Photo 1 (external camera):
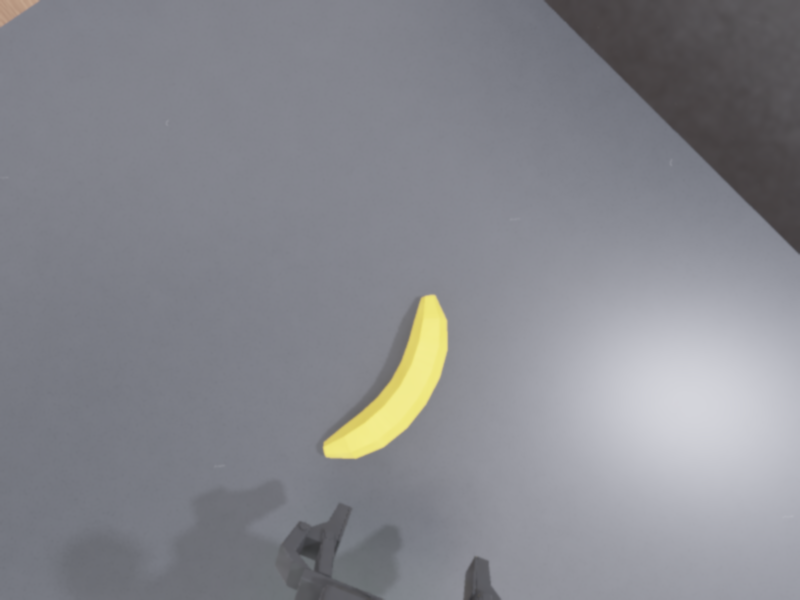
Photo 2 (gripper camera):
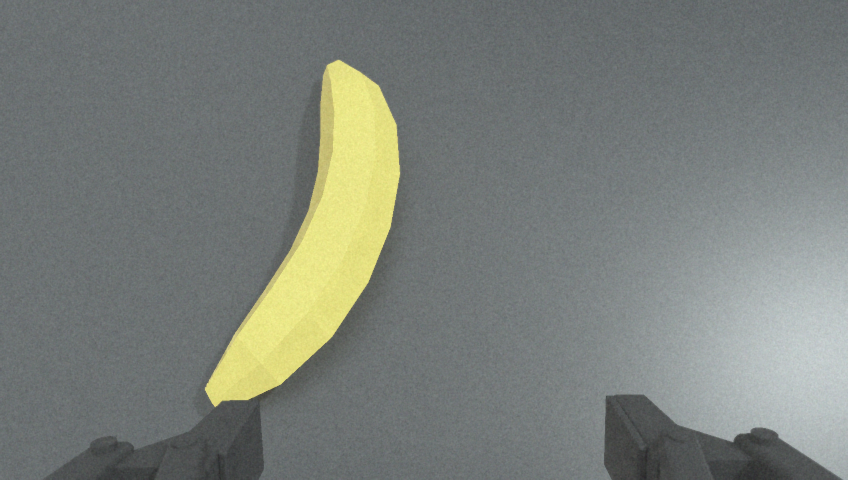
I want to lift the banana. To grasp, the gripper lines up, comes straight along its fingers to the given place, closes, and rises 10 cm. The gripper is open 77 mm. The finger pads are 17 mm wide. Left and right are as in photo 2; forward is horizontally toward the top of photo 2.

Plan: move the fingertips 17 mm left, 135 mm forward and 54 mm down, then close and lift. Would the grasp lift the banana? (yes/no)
yes

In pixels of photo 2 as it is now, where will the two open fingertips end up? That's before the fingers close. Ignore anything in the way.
(290, 99) and (487, 94)
